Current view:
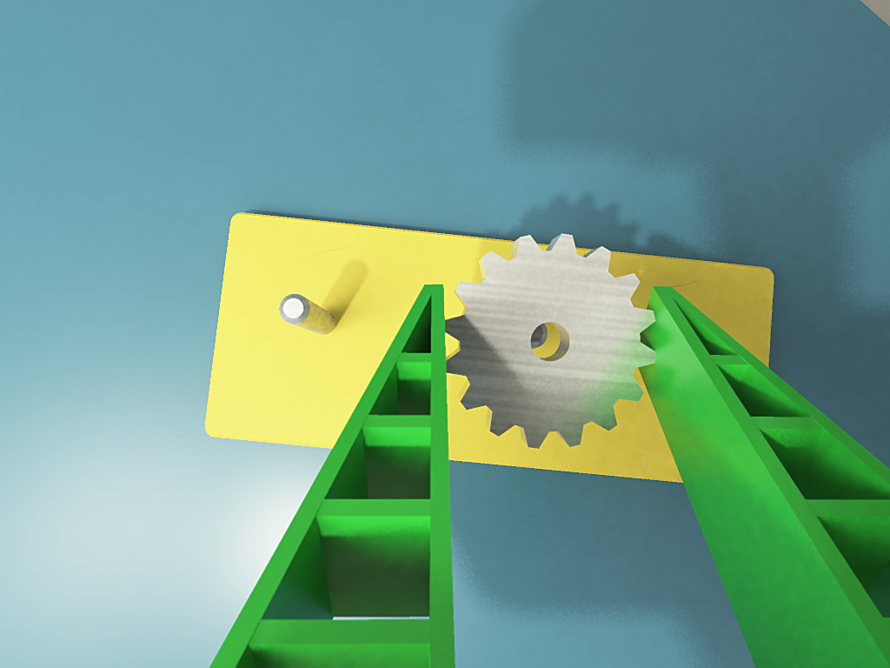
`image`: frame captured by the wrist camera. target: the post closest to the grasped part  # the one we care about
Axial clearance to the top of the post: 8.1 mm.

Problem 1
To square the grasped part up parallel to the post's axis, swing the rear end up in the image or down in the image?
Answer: Up
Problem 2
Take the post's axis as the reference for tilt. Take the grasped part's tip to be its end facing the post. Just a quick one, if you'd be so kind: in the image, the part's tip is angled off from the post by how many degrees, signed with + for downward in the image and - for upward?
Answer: -6°
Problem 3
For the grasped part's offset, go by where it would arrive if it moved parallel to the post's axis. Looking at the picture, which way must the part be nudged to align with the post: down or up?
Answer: Up
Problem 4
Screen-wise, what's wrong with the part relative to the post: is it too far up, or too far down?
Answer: It's too far down on the screen.
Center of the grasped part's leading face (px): (541, 339)
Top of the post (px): (533, 332)
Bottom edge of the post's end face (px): (533, 342)
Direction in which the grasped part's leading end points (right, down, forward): [-0.02, -0.03, 1.00]
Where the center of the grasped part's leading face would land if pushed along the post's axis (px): (534, 341)
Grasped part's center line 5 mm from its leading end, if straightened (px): (546, 338)
